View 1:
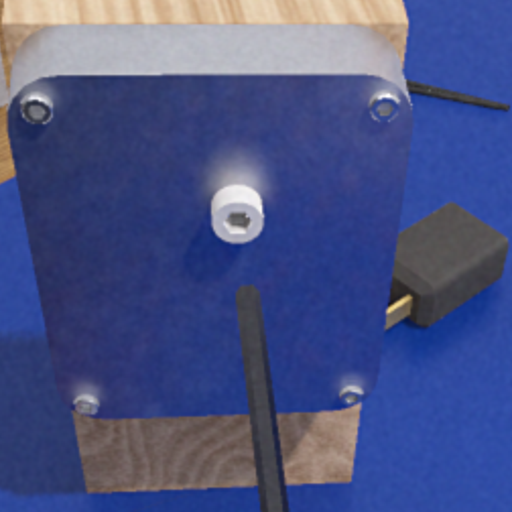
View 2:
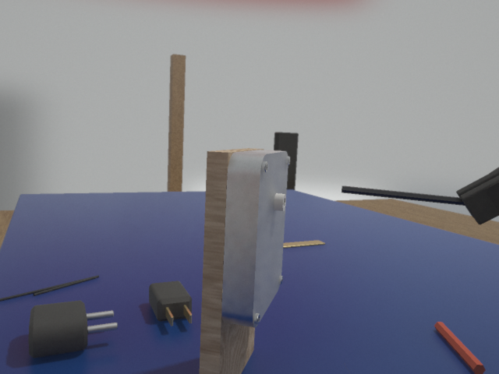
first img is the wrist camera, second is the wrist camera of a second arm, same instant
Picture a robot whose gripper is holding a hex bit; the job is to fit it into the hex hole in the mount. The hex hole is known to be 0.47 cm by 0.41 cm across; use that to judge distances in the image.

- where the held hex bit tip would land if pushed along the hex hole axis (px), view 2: [285, 184]
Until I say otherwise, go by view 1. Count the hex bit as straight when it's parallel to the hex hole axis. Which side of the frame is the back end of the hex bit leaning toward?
Right
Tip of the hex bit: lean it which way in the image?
Right
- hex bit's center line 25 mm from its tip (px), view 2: [394, 194]
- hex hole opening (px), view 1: [237, 222]
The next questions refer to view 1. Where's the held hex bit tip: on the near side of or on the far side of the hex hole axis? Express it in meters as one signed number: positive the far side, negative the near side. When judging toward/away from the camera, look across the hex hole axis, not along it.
-0.0094
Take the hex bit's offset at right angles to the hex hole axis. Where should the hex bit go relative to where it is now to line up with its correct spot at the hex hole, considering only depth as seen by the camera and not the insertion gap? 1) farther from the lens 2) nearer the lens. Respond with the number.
1
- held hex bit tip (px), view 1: [247, 292]
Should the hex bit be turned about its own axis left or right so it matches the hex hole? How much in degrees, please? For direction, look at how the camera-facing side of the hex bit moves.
3° right
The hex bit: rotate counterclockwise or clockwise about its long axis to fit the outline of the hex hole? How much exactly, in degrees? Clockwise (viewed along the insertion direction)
3° clockwise
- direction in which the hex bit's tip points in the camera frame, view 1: [-0.13, -0.82, 0.56]
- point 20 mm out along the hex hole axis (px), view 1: [244, 300]
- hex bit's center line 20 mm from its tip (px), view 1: [259, 388]
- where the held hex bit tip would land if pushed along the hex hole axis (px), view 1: [237, 178]
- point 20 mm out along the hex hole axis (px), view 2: [323, 206]
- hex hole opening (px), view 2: [284, 202]
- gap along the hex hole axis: 0.0284 m
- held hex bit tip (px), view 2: [341, 189]
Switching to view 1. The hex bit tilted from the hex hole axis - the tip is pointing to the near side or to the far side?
near side
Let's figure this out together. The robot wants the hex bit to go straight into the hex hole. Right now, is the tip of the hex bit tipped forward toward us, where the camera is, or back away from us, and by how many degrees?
Forward toward us, 2 degrees.
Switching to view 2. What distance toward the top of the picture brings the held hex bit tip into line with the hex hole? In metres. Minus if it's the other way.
-0.0093
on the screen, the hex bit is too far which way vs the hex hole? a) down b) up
b
